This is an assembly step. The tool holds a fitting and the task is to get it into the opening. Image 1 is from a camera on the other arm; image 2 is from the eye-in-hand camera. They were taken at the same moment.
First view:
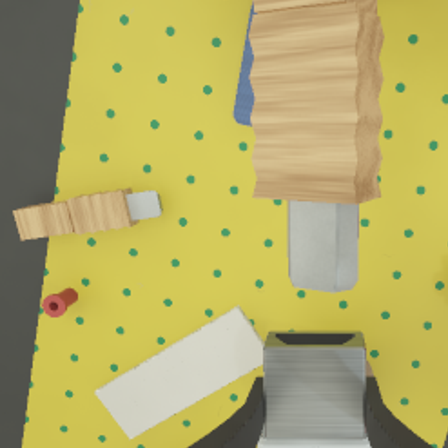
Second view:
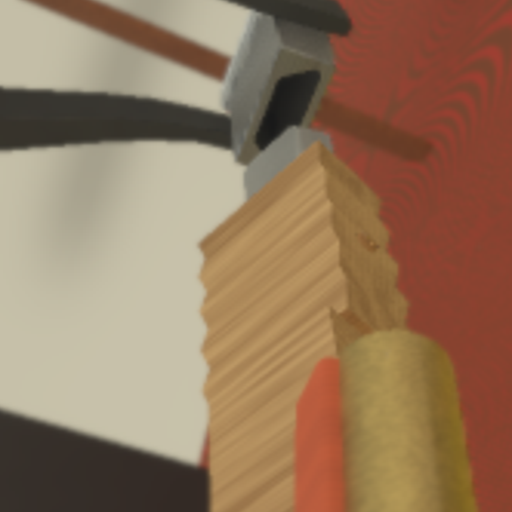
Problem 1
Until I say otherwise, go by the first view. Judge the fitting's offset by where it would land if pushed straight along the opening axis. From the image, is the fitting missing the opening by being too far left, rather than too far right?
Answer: No
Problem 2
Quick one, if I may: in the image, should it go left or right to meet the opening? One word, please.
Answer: left
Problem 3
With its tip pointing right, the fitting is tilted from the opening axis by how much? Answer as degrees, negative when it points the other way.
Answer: 0
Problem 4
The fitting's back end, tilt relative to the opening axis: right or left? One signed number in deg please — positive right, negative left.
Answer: 0
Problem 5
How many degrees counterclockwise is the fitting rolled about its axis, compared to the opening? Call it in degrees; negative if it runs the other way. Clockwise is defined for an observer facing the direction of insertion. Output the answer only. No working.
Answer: -26
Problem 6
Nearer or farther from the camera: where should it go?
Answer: farther
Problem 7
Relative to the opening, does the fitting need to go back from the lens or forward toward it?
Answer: Back from the lens, 1.5 mm.
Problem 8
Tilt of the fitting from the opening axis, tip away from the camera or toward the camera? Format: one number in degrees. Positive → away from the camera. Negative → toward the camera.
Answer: 0
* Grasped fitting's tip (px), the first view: (317, 287)
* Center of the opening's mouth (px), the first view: (314, 339)
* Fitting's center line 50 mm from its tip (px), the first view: (317, 32)
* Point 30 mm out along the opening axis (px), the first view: (314, 197)
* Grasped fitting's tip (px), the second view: (278, 154)
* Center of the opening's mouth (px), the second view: (283, 116)
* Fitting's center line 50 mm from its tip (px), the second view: (310, 372)
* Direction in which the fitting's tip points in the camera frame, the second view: [-0.09, -0.70, 0.71]
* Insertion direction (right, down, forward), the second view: [-0.09, -0.70, 0.71]
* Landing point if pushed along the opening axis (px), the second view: (273, 116)
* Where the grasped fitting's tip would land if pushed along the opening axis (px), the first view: (317, 341)
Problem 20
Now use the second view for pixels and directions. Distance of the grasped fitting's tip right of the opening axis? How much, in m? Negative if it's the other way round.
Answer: -0.0016
